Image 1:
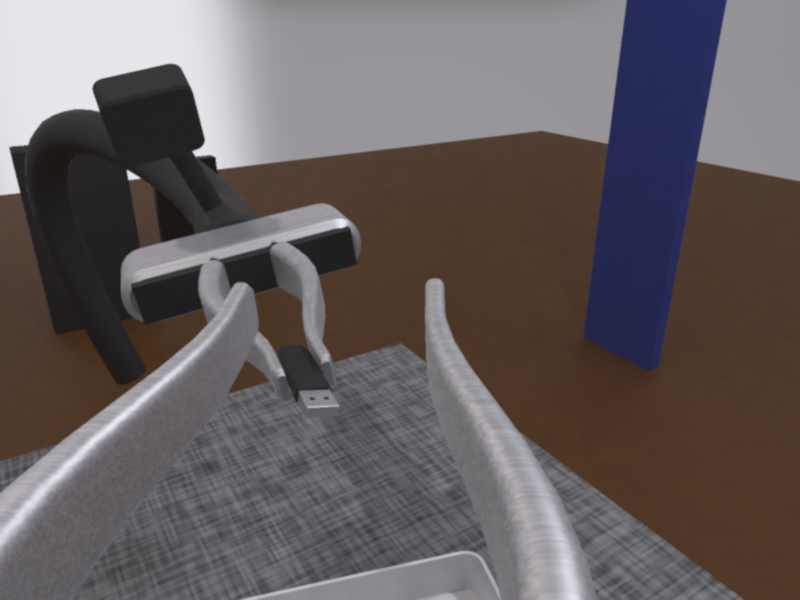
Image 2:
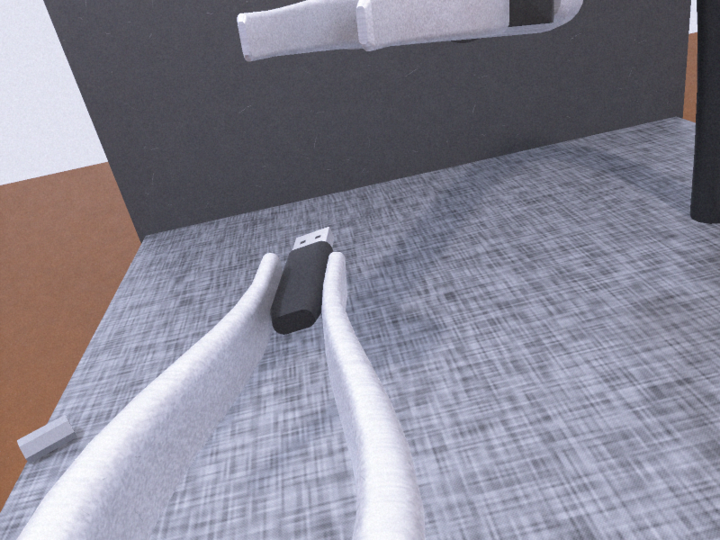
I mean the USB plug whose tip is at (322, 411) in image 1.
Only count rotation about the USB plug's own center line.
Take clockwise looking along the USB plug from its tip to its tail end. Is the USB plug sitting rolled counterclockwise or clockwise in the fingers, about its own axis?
Clockwise

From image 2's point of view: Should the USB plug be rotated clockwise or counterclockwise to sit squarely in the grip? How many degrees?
19° clockwise
